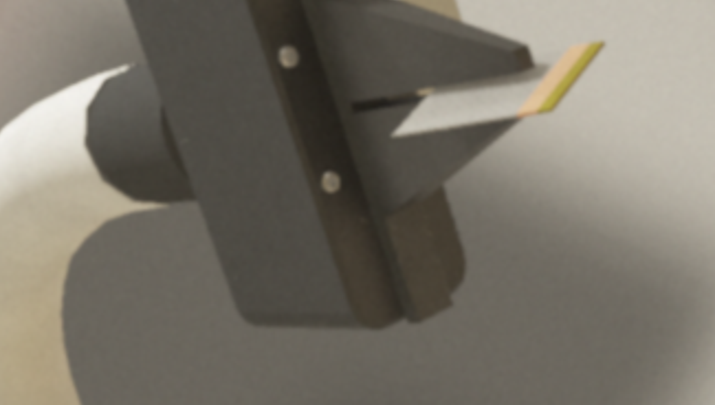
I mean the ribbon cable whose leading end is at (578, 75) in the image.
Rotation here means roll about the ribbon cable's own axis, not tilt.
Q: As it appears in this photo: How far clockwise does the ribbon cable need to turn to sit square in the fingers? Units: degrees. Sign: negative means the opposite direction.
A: 19.9
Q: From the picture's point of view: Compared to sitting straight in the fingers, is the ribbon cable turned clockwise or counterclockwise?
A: Counterclockwise
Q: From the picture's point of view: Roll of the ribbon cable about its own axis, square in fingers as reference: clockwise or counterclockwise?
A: Counterclockwise
